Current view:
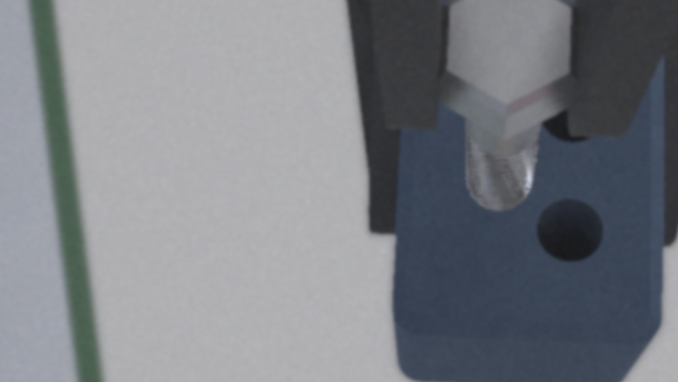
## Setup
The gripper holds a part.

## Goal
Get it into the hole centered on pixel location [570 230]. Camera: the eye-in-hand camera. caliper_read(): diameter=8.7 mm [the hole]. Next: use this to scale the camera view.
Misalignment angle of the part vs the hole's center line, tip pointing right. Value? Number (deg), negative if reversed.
1

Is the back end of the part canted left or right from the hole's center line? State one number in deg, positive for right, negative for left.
-1

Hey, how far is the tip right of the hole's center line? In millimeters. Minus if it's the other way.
-10.0

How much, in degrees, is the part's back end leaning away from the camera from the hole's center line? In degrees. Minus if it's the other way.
-3

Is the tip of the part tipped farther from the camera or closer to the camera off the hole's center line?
Farther

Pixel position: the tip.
(499, 180)

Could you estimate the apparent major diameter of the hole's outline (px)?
67 px

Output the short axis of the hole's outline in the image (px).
62 px

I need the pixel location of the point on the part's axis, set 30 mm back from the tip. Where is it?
(506, 77)

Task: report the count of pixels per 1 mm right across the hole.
7.7

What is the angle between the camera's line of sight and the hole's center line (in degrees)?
21°

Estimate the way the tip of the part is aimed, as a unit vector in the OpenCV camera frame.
[0.07, 0.20, 0.98]

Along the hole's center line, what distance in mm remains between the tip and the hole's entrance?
13.3 mm

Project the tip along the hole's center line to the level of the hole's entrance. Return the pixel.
(493, 218)

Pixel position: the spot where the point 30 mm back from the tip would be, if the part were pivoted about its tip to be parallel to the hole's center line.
(517, 64)
